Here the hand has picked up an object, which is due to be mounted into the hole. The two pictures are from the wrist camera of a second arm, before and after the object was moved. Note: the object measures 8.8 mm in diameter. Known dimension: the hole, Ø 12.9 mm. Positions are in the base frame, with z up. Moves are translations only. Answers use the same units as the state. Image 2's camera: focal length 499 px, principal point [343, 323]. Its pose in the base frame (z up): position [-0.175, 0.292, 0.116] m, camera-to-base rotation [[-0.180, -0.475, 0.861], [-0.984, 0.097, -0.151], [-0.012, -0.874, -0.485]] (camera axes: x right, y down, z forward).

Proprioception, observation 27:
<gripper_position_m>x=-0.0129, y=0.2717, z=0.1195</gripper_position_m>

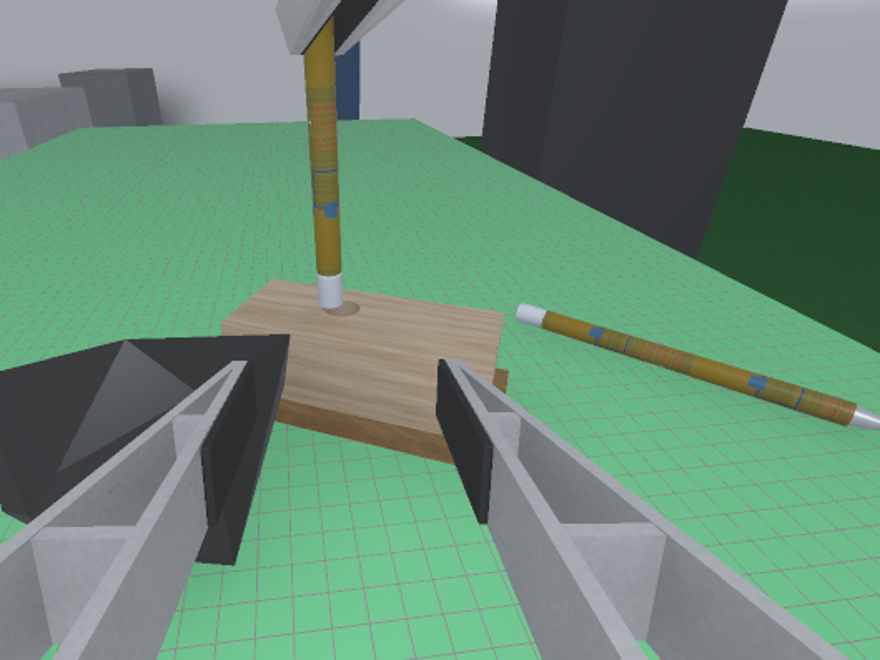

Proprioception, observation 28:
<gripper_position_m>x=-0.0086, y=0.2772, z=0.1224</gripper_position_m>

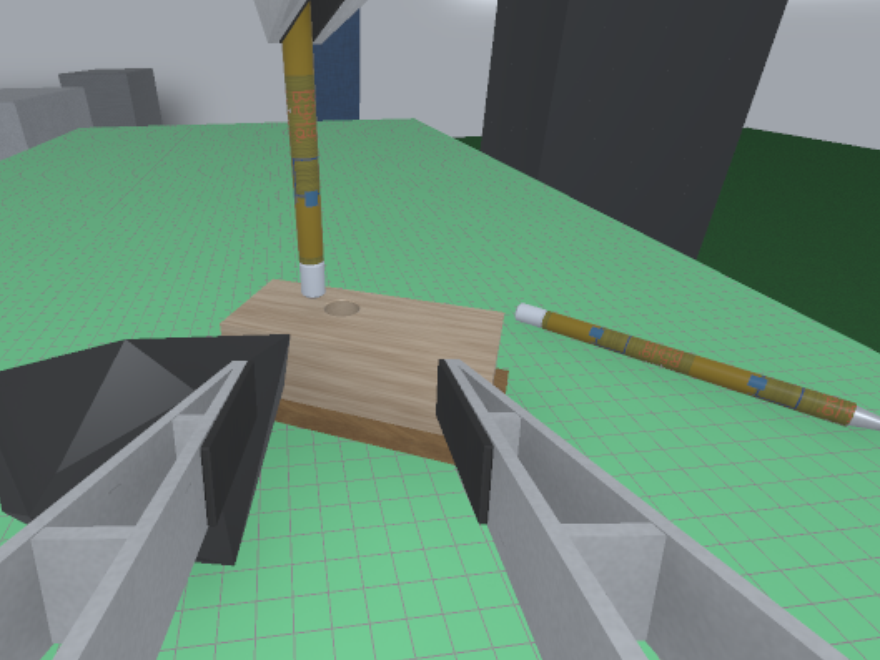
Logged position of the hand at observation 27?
x=-0.0129, y=0.2717, z=0.1195

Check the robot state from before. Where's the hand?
x=-0.0086, y=0.2772, z=0.1224
